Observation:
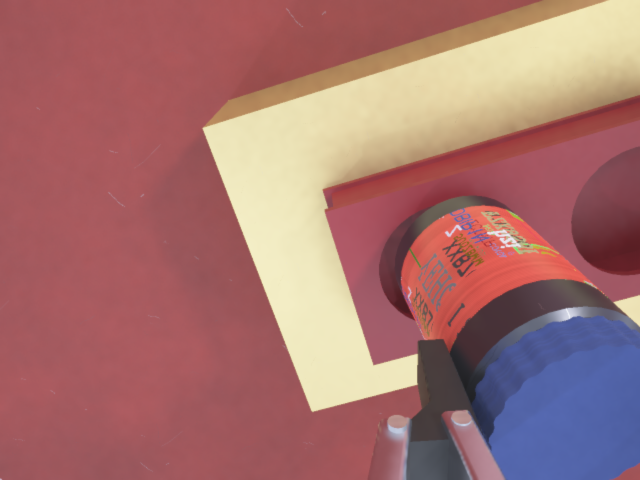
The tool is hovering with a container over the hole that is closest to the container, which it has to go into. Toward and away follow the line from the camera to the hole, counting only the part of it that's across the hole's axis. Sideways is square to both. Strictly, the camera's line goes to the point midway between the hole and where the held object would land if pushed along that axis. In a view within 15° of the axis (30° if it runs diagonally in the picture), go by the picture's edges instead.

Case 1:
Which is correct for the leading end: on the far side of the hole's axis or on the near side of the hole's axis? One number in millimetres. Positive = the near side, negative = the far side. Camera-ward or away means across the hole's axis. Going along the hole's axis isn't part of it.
5

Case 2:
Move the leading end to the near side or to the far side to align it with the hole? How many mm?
far side, 5 mm

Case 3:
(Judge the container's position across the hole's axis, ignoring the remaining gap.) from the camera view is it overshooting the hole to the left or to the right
to the right

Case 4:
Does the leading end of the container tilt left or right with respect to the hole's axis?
left

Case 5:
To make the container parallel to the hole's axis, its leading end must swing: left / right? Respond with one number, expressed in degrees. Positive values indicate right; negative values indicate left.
3

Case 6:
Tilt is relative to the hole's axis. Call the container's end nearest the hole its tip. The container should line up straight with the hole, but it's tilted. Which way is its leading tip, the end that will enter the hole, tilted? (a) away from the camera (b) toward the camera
b

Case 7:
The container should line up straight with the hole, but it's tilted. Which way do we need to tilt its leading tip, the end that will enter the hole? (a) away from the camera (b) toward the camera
a
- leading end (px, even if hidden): [458, 255]
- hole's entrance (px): [446, 267]
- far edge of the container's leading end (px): [482, 297]
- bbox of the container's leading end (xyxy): [398, 198, 518, 307]
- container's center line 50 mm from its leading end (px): [513, 328]
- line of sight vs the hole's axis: 29 deg
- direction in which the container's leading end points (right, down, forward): [-0.13, -0.45, 0.88]
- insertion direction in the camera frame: [-0.02, -0.38, 0.92]
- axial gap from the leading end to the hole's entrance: 6 mm
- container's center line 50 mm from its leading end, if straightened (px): [498, 318]
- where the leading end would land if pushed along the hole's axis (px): [454, 249]
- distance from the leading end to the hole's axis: 9 mm
